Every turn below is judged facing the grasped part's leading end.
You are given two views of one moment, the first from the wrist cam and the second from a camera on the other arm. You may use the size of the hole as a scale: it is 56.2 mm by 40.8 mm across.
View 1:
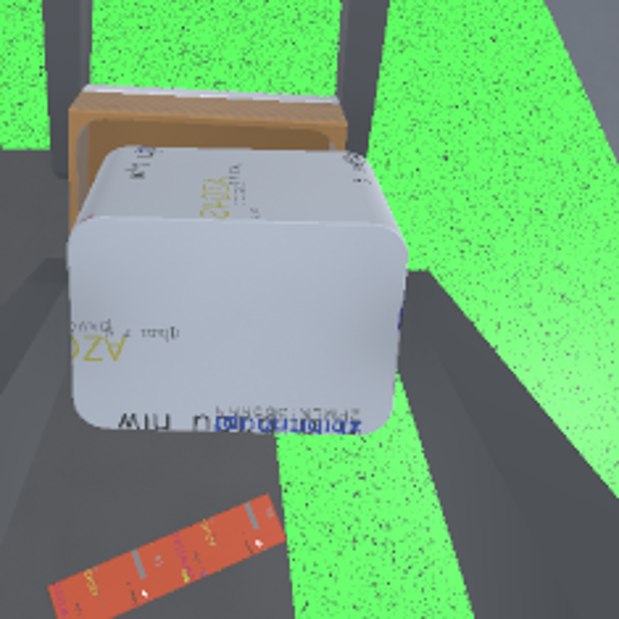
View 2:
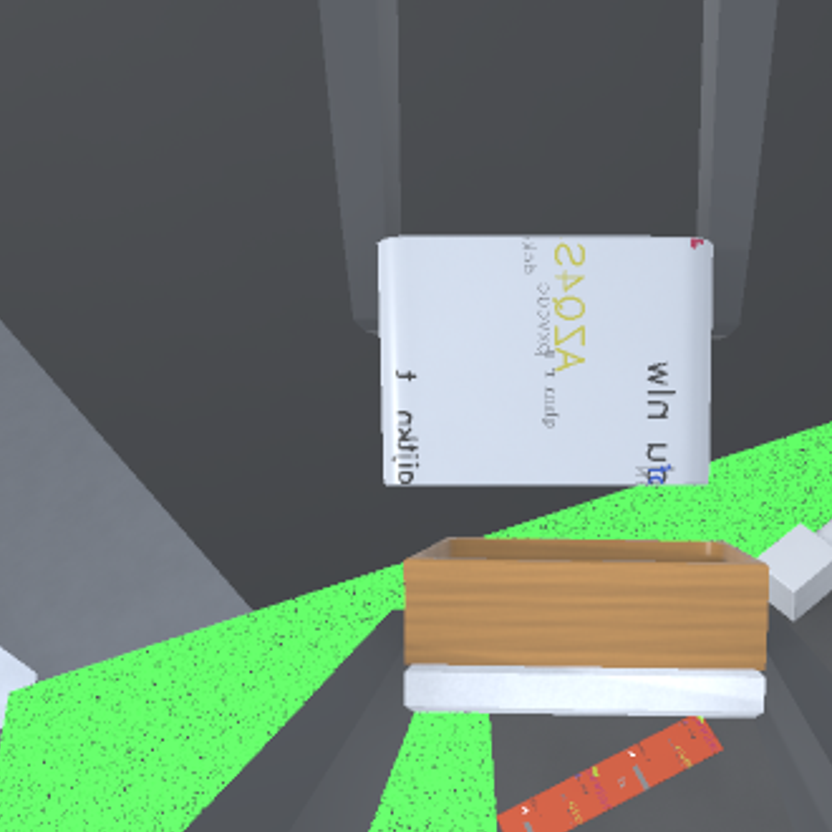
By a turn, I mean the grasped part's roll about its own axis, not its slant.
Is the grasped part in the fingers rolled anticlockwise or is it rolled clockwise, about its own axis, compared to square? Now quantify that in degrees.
0°
